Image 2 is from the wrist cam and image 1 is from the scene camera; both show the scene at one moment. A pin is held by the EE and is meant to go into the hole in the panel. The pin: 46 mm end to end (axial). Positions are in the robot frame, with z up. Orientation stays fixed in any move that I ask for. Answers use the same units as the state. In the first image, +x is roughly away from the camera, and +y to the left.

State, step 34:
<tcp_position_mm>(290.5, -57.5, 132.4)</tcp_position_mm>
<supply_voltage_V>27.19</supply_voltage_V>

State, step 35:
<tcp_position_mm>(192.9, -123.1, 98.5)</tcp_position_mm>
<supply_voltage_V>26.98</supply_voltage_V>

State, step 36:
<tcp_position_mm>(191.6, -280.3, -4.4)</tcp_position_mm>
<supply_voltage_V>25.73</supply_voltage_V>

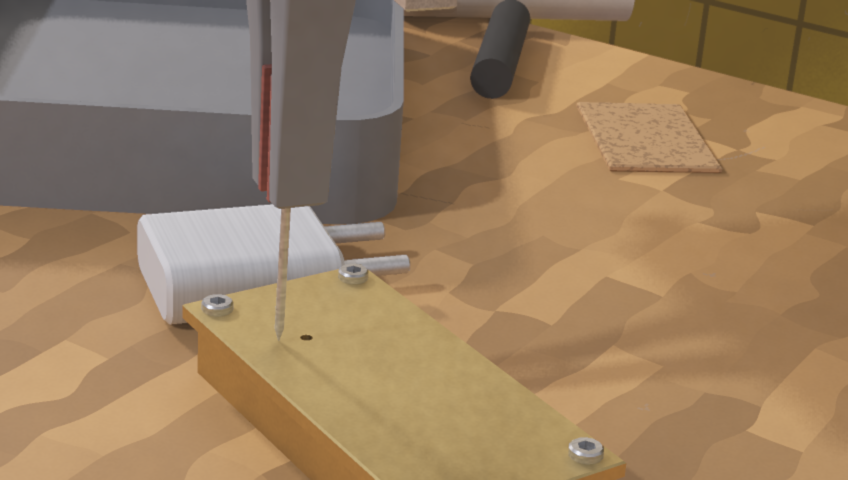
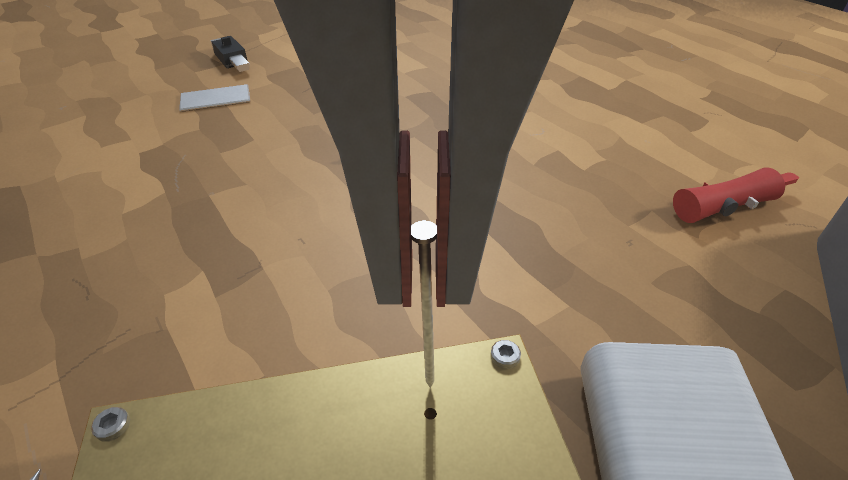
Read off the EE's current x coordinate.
191.6 mm
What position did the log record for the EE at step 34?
(290.5, -57.5, 132.4)
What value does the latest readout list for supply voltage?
25.73 V
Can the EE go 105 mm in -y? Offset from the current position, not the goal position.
(0.0, -105.0, 0.0)
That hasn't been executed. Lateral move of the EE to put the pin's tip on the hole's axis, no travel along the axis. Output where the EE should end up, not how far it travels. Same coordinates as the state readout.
(194.4, -285.7, -4.4)
